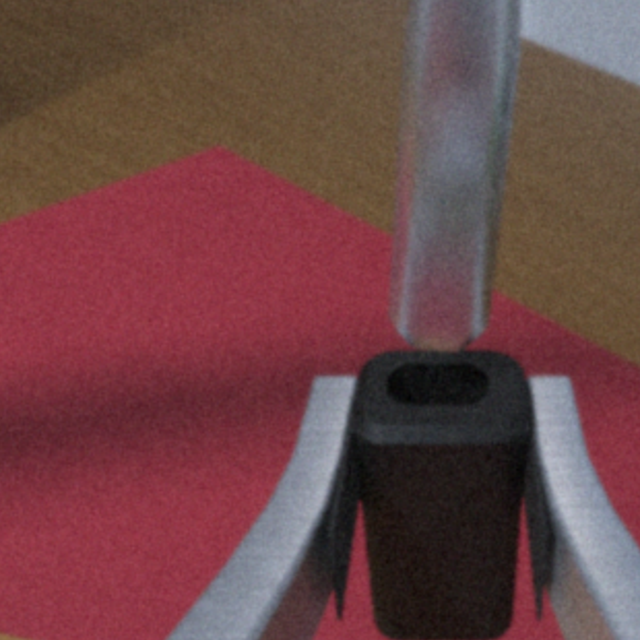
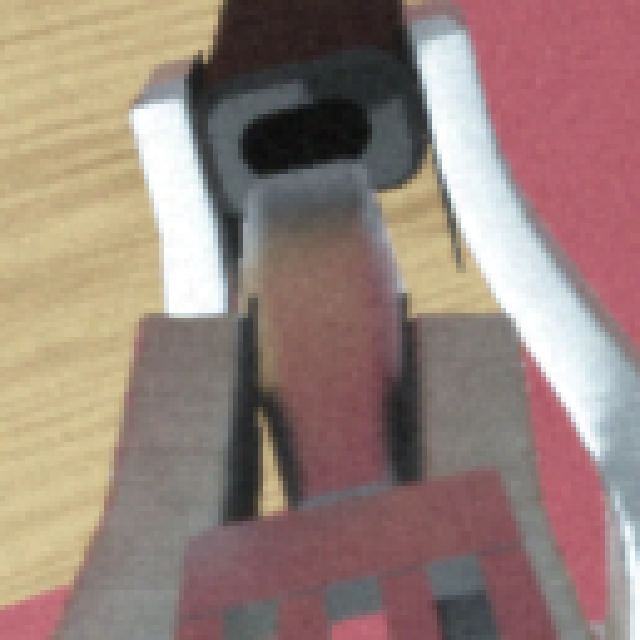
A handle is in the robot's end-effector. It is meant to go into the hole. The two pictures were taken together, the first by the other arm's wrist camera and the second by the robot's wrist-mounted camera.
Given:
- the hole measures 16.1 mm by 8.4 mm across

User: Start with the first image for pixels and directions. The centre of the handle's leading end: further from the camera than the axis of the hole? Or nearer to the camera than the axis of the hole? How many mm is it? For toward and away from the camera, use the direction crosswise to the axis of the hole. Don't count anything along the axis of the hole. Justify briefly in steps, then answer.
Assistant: The first image: leading end at [436, 342], hole at [437, 383]
The second image: leading end at [309, 191], hole at [305, 138]
Let g be the gap along the axis, d the offset away from the first image's camera, and s the offset to the right in the first image
s ≈ 0.0 mm
In the first image it looks 5.6 mm out along the axis: 0.68 g + 0.73 d = 5.6
In the second image it looks 5.7 mm out along the axis: 0.36 g - 0.88 d - 0.29 s = 5.7
Solving: g = 10.6 mm, d = -2.2 mm
Answer: 2.2 mm nearer
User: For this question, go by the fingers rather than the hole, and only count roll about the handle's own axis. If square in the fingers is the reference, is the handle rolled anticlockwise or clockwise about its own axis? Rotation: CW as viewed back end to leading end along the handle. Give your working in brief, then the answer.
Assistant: Across its leading end, its midline runs from [406, 339] to [466, 345]
Square in the fingers, that would run from [408, 336] to [465, 348]
So it's rolled about 11° anticlockwise
Answer: anticlockwise
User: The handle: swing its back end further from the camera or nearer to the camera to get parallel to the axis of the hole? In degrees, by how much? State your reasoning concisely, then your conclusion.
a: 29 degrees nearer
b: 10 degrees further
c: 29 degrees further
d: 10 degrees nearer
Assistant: If it were straight, the handle would be seen about 46° from end-on
It's seen about 56° from end-on
Its back end leans 56 - 46 = 10° further from the camera, so its leading end points nearer to the camera
Answer: d
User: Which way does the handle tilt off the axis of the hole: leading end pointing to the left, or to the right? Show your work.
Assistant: Leading end at [436, 342]
30 mm back along its center line: [453, 142]
If it were straight, that would be at [433, 156]
The difference has a component of 20.9 px to the right
At about 7.98 px/mm, that's 20.9 / 7.98 = 2.6 mm
Its back end leans asin(2.6 / 30) = 5° that way, so its leading end points to the left
Answer: left
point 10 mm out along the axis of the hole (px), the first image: [436, 334]
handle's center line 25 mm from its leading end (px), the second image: [315, 249]
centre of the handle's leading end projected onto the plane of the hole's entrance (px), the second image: [310, 155]
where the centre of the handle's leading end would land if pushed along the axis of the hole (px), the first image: [437, 394]
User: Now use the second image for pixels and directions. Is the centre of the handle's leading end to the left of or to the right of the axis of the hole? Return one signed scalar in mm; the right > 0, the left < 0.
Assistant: 0.6
